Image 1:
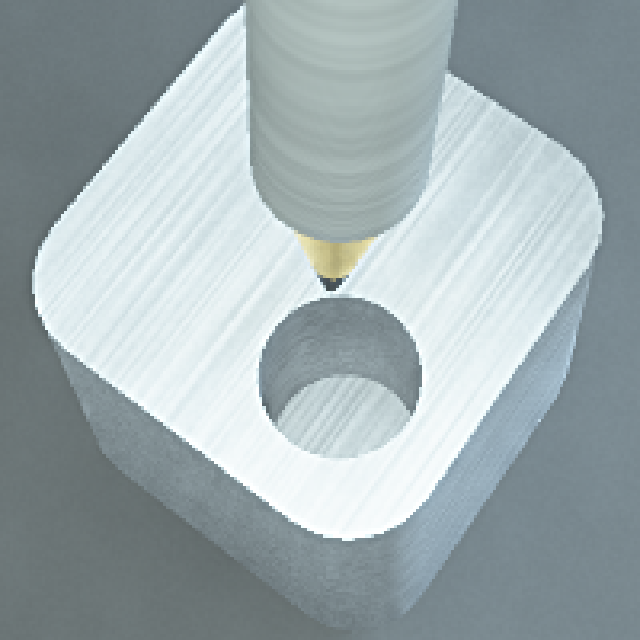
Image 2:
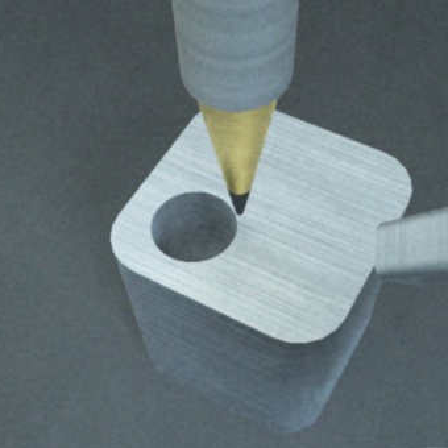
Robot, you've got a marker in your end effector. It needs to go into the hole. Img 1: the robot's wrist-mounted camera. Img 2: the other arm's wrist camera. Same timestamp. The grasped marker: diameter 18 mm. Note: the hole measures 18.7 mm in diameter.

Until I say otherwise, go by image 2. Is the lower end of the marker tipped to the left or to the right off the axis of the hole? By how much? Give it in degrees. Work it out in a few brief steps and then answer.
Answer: Lower end at (239, 211)
30 mm back along its center line: (237, 107)
If it were straight, that would be at (236, 101)
The difference has a component of 0.6 px to the right
At about 5.83 px/mm, that's 0.6 / 5.83 = 0.1 mm
Its upper end leans asin(0.1 / 30) = 0° that way
Final answer: 0°

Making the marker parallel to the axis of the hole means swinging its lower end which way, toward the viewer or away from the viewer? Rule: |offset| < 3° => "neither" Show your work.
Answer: If it were straight, the marker would be seen about 38° from end-on
It's seen about 36° from end-on
Its upper end leans 38 - 36 = 2° toward the viewer, so its lower end points away from the viewer
Final answer: neither

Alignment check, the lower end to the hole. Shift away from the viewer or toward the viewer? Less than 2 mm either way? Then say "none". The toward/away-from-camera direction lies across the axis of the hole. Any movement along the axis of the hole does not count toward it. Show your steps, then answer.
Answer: Image 2: lower end at (239, 211), hole at (193, 226)
Image 1: lower end at (331, 284), hole at (340, 375)
Let g be the gap along the axis, d the offset away from image 2's camera, and s the offset to the right in image 2
s ≈ 10.0 mm
In image 2 it looks 1.7 mm out along the axis: 0.61 g + 0.79 d - 0.05 s = 1.7
In image 1 it looks -0.2 mm across the axis (right is positive): -0.99 d + 0.12 s = -0.2
Solving: g = 1.8 mm, d = 1.4 mm
Final answer: none
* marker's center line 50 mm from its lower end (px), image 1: (343, 108)
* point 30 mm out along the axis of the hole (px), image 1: (333, 288)
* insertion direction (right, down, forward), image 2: [0.02, 0.43, 0.90]
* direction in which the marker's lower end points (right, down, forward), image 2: [0.02, 0.39, 0.92]
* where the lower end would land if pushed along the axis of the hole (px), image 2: (239, 216)
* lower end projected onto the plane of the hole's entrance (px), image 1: (331, 289)
